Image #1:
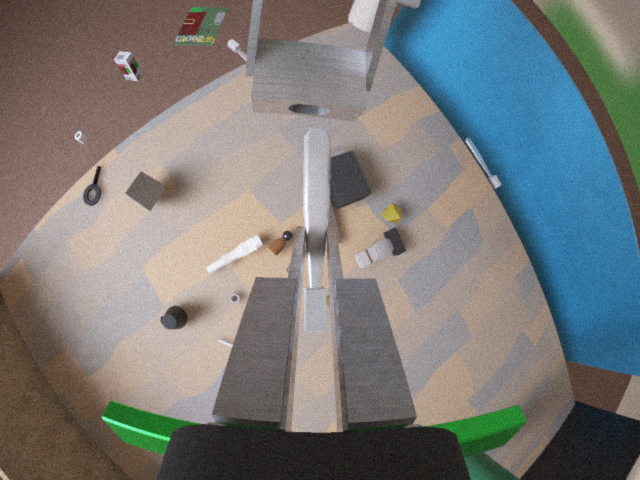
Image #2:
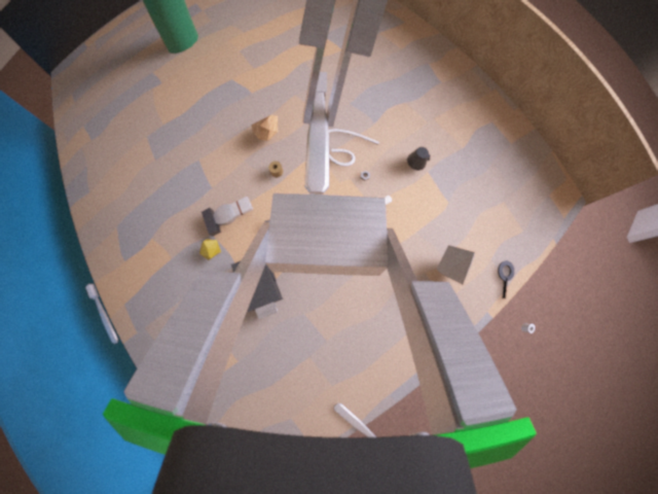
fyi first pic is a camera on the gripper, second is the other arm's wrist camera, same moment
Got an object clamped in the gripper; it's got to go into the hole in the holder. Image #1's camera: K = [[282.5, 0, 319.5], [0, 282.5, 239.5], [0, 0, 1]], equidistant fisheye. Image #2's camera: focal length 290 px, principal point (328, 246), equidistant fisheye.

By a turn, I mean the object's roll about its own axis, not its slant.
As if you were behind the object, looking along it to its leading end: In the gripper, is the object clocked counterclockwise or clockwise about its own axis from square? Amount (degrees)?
clockwise, 10°
